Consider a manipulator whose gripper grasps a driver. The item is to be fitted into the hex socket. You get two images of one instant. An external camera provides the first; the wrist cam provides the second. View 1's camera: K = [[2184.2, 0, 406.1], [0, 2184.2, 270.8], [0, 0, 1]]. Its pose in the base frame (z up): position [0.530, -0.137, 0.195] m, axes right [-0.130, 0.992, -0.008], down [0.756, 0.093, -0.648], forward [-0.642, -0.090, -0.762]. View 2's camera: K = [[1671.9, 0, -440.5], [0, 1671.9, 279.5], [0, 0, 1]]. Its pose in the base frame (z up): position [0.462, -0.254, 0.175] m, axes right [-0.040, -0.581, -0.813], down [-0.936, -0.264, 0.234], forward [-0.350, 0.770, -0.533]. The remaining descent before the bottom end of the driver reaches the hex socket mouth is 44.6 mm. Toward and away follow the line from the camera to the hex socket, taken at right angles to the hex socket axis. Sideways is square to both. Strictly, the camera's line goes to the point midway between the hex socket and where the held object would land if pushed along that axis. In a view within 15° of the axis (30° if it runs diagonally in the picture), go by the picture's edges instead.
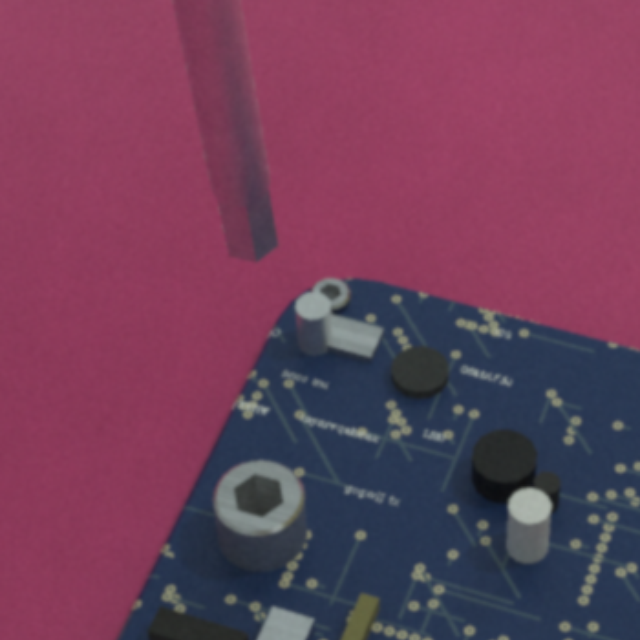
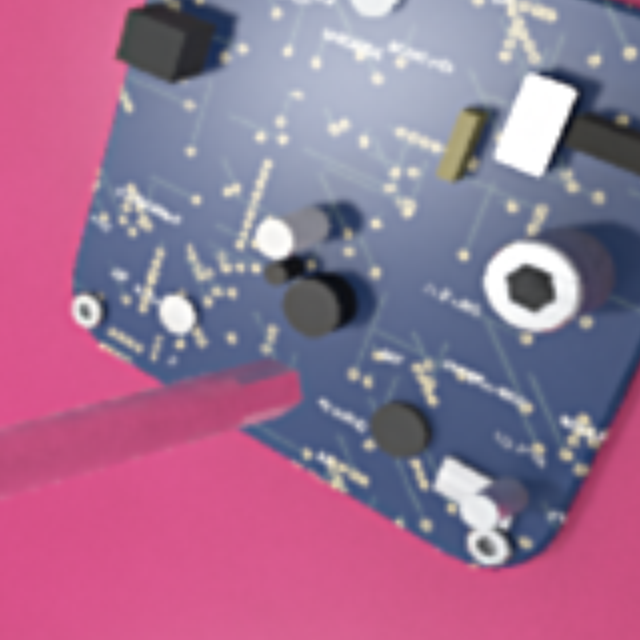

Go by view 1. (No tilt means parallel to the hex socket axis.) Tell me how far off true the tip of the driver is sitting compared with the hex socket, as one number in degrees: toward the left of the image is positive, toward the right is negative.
-3°
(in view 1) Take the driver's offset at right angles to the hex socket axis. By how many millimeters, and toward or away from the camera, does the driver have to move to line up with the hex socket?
1.0 mm away from the camera.
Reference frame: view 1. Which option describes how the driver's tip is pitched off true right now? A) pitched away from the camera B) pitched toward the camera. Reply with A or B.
A
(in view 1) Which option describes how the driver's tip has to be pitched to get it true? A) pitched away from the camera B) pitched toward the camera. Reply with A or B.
B
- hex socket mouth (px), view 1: [258, 495]
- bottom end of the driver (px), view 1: [251, 241]
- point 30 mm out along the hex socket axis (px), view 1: [241, 329]
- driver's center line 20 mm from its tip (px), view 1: [228, 117]
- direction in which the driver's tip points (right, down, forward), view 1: [0.04, 0.55, 0.84]
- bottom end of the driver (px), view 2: [277, 386]
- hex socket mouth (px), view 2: [530, 287]
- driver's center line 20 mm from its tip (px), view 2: [156, 419]
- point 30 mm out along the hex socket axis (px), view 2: [380, 357]
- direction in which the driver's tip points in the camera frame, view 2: [0.80, -0.11, 0.59]
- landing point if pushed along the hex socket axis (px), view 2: [511, 278]
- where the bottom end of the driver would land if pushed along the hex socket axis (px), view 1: [276, 500]
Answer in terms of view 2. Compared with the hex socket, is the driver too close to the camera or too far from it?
Too far
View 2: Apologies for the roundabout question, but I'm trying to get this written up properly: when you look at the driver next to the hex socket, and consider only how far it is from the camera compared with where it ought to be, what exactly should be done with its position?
Move it closer to the camera
